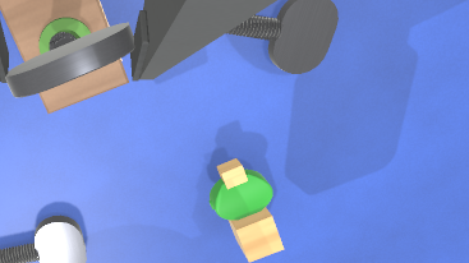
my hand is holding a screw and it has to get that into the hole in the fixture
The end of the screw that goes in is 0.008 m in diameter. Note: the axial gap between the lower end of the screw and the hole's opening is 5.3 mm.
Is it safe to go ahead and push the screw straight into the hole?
No. Swing the screw's back end 9° down in the image, pivoting on its leading end. Shift the screw 1 mm right and 1 mm down in the image. Then push it straight in.
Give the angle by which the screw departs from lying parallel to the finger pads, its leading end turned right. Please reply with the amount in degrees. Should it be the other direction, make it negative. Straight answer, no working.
-4
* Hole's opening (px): (66, 45)
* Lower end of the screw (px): (63, 46)
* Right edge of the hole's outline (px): (82, 45)
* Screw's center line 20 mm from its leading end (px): (67, 54)
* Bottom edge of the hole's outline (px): (66, 61)
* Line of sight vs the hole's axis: 14°
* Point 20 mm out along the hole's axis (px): (68, 66)
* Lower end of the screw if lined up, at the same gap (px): (66, 50)
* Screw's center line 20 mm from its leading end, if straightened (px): (65, 68)
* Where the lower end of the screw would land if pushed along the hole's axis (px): (63, 41)
